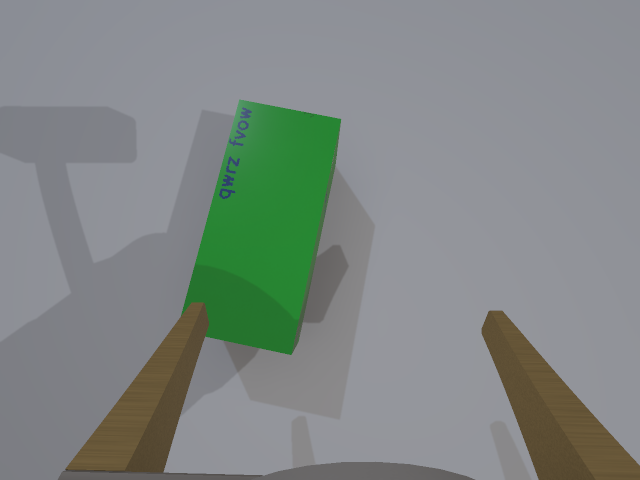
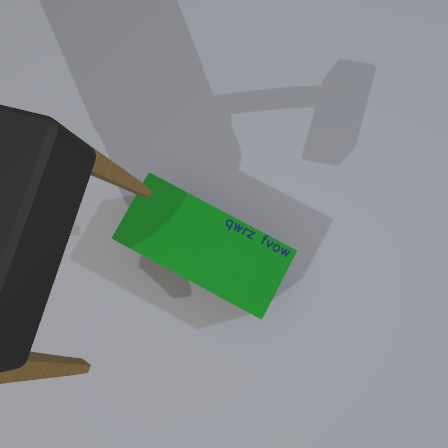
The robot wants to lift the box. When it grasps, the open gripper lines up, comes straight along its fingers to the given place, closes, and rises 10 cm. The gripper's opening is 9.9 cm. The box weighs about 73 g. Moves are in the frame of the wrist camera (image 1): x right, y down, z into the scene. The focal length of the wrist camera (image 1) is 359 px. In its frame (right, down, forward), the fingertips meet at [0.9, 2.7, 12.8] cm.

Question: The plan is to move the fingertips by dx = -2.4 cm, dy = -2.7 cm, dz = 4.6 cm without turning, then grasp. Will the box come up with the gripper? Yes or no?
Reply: Yes

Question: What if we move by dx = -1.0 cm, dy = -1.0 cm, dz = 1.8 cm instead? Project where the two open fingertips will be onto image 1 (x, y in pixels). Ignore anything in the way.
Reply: [197, 279] and [440, 285]

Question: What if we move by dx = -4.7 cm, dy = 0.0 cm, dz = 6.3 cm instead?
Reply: [156, 288] and [342, 293]

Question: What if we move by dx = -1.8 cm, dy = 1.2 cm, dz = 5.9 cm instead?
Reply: [207, 313] and [397, 318]

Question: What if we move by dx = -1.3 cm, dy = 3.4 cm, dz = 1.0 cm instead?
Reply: [180, 396] and [438, 403]

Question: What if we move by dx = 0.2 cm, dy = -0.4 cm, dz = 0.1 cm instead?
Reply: [213, 299] and [487, 307]

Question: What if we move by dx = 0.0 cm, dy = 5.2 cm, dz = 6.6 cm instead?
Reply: [245, 383] and [428, 388]

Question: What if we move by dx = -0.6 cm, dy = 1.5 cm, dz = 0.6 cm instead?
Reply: [196, 348] and [462, 356]
